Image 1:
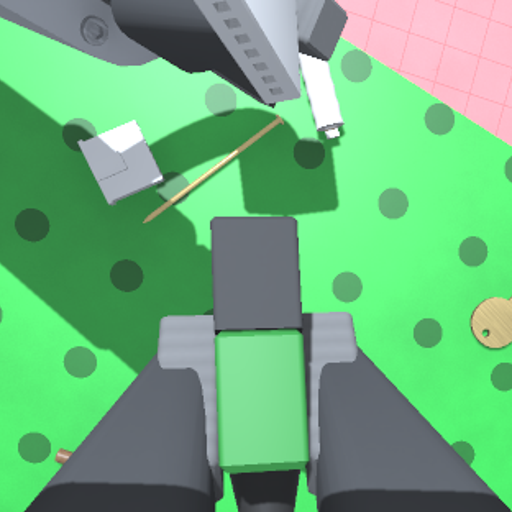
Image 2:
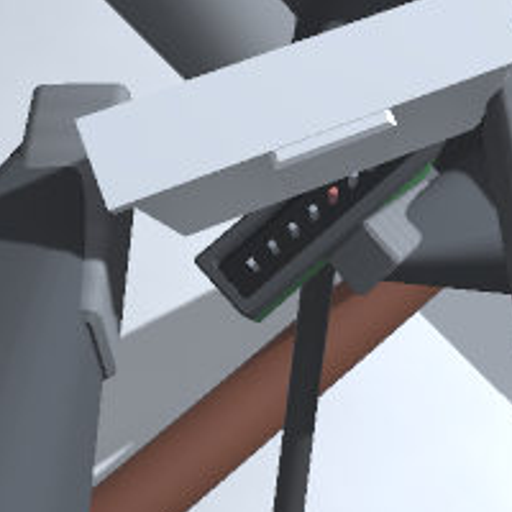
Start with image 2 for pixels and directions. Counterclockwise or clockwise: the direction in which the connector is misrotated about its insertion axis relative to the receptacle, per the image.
clockwise
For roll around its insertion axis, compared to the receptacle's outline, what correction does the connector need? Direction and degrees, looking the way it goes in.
Counterclockwise 21°
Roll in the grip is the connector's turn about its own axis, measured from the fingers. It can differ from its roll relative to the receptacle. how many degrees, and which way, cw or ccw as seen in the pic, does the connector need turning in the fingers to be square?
18° cw
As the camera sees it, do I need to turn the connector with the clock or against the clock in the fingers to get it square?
with
